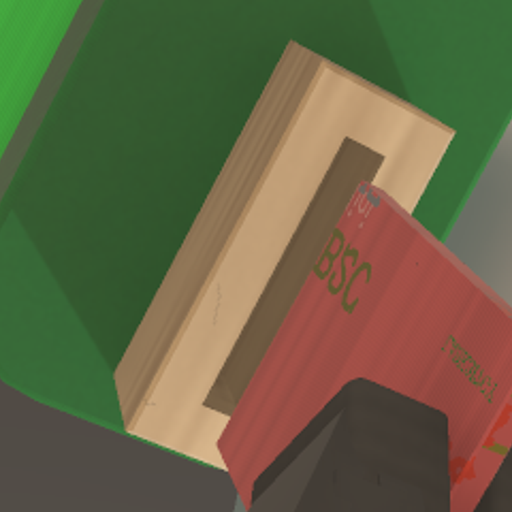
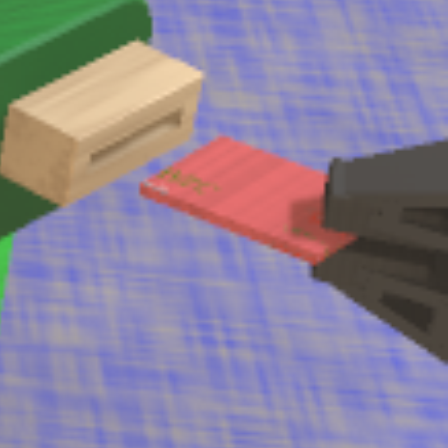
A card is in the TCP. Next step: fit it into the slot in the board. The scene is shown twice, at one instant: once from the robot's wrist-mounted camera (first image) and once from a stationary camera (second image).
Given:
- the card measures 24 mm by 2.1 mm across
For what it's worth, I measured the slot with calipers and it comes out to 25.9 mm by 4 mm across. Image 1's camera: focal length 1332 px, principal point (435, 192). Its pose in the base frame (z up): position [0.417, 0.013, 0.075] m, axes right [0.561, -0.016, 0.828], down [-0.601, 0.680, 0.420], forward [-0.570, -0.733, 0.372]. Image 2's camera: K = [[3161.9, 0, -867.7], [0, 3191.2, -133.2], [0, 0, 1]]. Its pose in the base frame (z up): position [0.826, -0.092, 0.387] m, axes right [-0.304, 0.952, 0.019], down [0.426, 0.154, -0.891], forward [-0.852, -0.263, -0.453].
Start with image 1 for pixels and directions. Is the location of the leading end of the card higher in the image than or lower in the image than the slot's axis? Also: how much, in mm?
0 mm

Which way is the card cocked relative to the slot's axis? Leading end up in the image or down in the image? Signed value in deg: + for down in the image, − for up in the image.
-4
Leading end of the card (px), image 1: (298, 317)
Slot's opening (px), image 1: (293, 281)
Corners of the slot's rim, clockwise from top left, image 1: (345, 136), (385, 156), (243, 421), (201, 405)
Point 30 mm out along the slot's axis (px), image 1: (388, 419)
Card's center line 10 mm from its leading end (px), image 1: (336, 369)
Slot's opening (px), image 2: (136, 140)
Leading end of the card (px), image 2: (179, 164)
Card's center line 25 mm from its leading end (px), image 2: (317, 217)
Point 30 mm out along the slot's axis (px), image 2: (292, 219)
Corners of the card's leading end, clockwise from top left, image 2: (138, 183), (221, 134), (219, 145), (137, 194)
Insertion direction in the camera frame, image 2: [-0.62, -0.36, 0.69]
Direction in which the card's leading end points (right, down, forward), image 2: [-0.65, -0.27, 0.71]
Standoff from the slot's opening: 8 mm
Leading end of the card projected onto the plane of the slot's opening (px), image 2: (138, 143)
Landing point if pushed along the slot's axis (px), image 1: (278, 286)

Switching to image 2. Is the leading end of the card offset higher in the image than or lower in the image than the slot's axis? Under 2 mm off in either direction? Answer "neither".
neither

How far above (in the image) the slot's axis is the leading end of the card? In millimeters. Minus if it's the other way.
0
